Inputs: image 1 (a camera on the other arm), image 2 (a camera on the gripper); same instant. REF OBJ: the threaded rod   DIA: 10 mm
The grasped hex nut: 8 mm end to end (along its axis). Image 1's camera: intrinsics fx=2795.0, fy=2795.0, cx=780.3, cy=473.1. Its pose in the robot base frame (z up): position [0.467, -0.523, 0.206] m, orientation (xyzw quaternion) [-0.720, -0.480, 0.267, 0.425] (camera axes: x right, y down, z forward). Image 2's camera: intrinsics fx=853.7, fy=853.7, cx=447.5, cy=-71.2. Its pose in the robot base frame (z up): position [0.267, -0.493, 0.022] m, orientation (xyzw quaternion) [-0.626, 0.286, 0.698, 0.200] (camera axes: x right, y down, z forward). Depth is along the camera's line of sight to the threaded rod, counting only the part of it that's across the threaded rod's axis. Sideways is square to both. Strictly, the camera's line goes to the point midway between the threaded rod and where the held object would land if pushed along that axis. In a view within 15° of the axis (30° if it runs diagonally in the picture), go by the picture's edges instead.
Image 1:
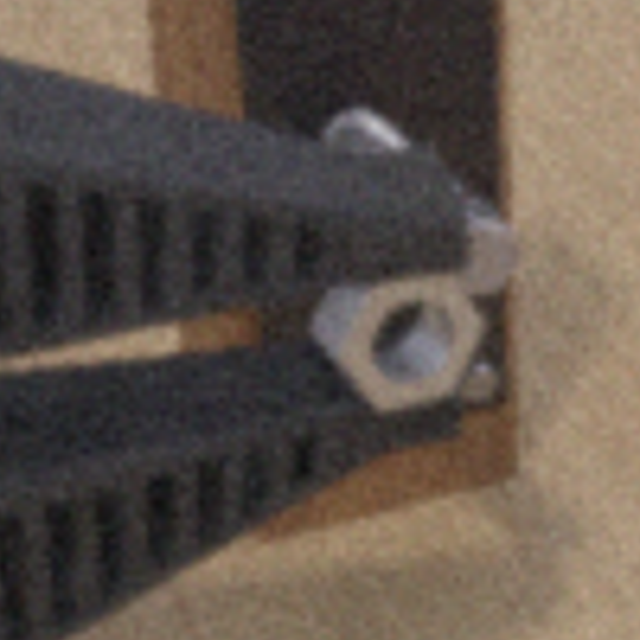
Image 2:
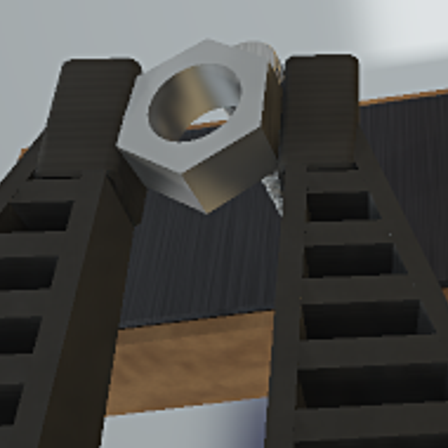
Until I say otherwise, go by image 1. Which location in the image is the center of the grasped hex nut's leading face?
(383, 312)

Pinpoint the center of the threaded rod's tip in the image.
(485, 260)

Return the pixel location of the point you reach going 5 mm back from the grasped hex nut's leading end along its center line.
(400, 329)

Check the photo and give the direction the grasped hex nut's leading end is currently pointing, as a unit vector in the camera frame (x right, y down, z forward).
[-0.51, -0.44, 0.74]

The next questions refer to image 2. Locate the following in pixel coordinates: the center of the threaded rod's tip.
(242, 67)

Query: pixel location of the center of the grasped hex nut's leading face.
(219, 143)

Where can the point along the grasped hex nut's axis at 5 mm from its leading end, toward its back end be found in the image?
(205, 119)

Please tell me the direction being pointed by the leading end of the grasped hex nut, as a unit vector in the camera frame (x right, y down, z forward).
[0.15, 0.73, 0.67]

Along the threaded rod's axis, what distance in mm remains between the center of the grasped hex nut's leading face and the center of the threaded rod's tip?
6 mm

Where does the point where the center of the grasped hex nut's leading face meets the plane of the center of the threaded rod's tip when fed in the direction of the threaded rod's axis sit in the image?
(234, 169)

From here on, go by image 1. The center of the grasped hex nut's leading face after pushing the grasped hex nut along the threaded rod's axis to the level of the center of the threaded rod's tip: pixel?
(364, 294)

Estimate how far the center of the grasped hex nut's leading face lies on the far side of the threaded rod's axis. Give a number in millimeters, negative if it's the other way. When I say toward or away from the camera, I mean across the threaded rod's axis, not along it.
-10

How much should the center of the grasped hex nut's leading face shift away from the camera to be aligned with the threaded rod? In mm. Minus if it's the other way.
10

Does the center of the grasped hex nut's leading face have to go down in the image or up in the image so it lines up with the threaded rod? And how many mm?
Up, 13 mm

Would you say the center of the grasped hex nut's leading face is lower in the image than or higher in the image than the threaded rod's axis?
Lower
